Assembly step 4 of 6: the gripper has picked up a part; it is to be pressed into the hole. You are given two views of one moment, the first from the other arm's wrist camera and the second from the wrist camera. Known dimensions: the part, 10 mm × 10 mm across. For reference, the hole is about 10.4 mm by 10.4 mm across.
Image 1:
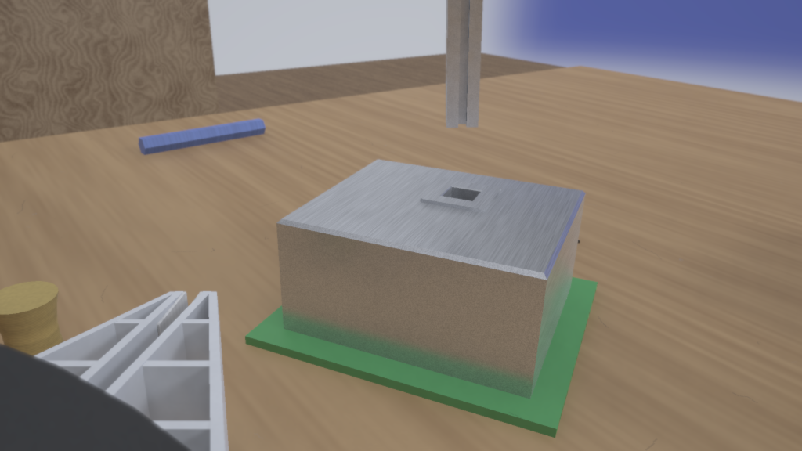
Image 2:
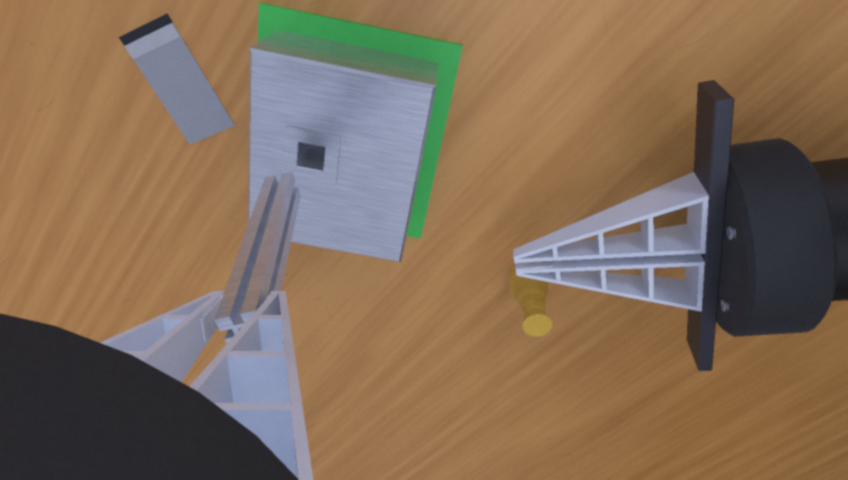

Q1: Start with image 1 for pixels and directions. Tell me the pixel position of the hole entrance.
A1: (461, 193)

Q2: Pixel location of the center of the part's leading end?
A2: (461, 121)

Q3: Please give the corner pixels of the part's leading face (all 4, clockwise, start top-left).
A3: (445, 116), (475, 115), (478, 127), (446, 127)

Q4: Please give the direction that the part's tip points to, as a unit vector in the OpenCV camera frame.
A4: [0.04, 0.85, 0.53]

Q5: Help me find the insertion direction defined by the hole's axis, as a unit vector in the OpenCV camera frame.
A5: [-0.02, 0.91, 0.41]

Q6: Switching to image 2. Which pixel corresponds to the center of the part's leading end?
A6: (283, 186)

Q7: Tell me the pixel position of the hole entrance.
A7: (310, 157)

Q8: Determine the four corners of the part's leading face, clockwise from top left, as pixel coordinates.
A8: (264, 177), (292, 171), (300, 195), (274, 201)

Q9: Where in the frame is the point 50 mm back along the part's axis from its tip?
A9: (260, 266)

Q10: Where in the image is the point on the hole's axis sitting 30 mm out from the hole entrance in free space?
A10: (291, 190)

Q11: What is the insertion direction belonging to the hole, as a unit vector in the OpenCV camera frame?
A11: [0.04, -0.52, 0.85]

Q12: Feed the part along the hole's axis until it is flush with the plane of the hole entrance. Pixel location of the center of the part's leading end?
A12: (298, 162)

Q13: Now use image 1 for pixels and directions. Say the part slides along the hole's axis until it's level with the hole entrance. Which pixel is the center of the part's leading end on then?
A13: (457, 187)

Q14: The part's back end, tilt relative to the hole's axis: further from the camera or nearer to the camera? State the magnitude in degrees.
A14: nearer, 8°

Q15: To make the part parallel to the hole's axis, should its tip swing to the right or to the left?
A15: left

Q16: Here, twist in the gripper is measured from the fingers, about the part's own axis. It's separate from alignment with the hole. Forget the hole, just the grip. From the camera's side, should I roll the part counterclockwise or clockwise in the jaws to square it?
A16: clockwise

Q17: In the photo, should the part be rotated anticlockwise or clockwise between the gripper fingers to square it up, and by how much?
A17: It should be rotated 11° clockwise between the fingers.

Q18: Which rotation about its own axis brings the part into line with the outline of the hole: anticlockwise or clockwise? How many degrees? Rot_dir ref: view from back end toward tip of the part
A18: clockwise, 22°

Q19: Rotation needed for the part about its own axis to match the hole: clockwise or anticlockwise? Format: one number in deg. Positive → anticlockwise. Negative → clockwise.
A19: -22

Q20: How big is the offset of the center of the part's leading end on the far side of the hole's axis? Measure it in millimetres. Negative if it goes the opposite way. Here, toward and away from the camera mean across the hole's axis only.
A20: 5.4

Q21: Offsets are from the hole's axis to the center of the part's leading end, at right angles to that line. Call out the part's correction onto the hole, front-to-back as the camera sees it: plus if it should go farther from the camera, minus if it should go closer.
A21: -5.4 mm

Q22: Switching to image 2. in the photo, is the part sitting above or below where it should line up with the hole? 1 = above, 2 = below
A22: 2

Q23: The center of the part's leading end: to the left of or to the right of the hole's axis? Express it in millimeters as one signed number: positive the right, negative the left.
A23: -5.2

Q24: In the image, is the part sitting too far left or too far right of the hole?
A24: Left
